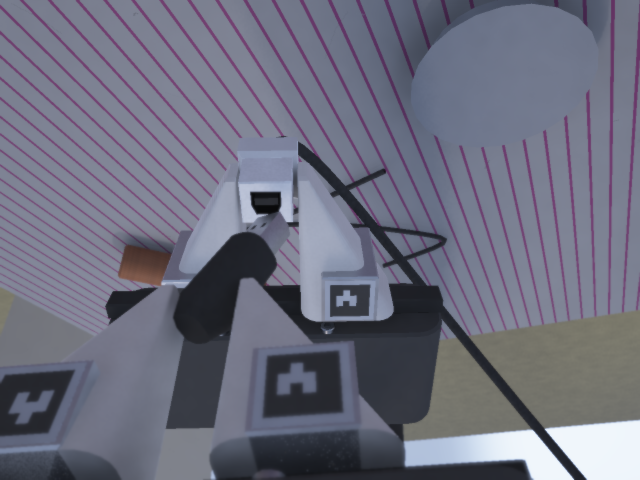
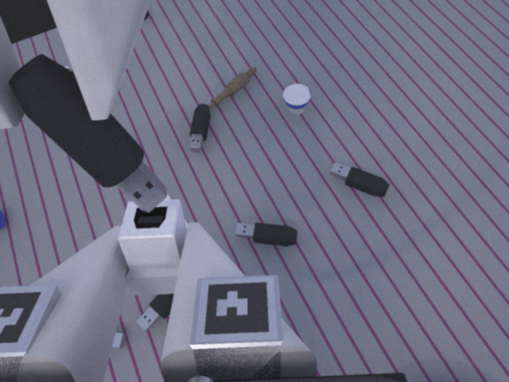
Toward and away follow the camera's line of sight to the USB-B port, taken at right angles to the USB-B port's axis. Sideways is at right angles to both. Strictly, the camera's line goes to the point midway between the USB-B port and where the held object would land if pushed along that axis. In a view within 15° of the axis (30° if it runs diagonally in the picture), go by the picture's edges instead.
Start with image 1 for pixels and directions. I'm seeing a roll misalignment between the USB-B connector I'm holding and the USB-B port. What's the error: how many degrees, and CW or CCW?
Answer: 30° CCW

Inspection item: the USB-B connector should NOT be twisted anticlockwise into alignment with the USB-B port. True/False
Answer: True

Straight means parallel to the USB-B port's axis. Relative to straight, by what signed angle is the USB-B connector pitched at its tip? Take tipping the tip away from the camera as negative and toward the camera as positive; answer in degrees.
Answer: +5°

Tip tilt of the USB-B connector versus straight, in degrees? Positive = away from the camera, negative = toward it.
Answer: -5°

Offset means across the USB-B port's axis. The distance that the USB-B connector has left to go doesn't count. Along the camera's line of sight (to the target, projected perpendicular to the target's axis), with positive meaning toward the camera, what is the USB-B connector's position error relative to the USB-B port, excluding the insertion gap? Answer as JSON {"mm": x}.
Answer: {"mm": -1.2}

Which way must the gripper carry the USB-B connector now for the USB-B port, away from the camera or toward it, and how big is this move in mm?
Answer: Toward the camera, 1.2 mm.

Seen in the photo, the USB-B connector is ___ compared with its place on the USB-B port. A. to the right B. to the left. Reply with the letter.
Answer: A

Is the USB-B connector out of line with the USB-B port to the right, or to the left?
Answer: right

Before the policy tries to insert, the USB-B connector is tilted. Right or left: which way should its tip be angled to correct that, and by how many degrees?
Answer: Left, 25 degrees

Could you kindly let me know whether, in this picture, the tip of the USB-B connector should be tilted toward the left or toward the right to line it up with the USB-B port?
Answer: The tip should be tilted toward the left.
